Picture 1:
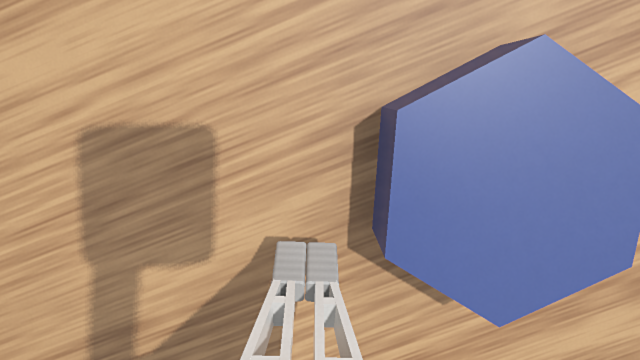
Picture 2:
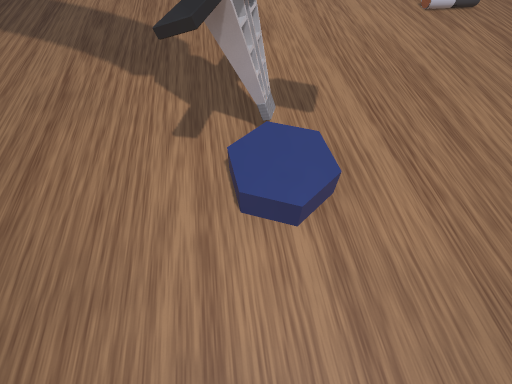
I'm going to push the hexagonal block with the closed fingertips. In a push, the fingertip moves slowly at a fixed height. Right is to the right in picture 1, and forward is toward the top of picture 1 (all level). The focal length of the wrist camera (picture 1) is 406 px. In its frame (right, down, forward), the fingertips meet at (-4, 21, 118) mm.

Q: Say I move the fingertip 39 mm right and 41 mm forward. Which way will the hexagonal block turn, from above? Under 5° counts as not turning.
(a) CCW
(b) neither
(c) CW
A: c

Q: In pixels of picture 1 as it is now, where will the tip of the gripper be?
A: (451, 106)

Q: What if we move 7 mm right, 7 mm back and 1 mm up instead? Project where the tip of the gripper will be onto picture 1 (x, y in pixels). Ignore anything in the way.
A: (332, 273)

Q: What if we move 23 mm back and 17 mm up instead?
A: (306, 358)

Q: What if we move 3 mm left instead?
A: (295, 251)
